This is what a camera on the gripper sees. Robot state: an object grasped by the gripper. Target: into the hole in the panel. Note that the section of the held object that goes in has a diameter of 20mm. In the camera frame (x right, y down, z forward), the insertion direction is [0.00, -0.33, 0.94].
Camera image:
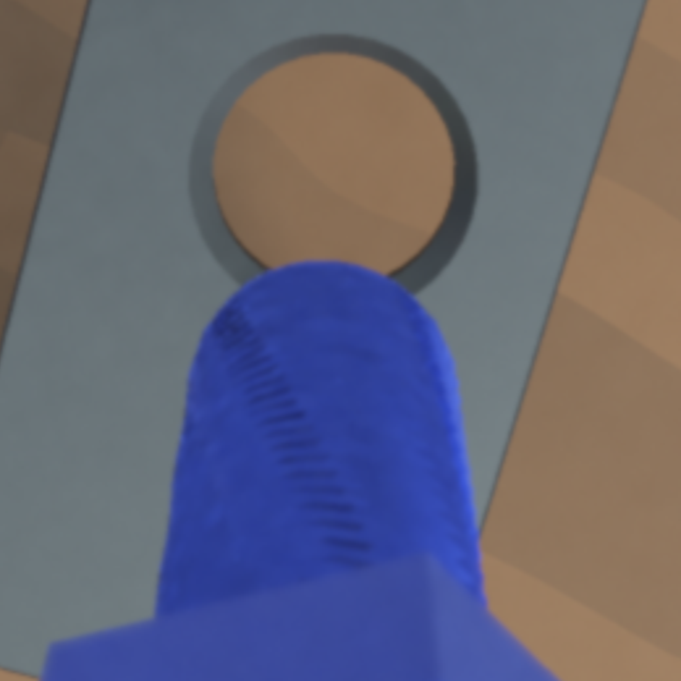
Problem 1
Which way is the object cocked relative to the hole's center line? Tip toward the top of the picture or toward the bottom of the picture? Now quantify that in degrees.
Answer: 0 degrees

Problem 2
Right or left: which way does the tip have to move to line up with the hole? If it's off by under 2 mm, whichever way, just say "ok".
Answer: ok

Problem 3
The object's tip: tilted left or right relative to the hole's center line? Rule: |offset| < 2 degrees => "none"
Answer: none

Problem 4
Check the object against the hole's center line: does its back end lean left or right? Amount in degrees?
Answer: Right, 1 degree

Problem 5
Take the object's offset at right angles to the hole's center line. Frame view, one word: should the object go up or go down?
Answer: up

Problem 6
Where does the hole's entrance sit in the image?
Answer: [333, 178]

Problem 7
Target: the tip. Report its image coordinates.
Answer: [322, 384]

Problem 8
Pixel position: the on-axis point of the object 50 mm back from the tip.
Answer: [322, 604]

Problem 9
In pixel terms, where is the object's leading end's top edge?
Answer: [321, 265]

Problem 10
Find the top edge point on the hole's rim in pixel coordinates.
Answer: [333, 57]

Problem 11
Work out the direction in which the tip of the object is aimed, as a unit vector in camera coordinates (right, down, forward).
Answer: [-0.01, -0.32, 0.95]

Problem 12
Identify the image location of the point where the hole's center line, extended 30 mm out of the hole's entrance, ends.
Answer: [330, 261]

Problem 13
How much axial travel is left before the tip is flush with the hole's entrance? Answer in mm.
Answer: Can't tell exactly when looking along the axis: about 24 to 53 mm. A look from the side would settle it.

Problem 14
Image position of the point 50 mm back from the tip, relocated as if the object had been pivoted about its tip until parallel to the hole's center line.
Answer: [312, 609]

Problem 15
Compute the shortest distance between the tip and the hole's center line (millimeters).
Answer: 6.6 mm
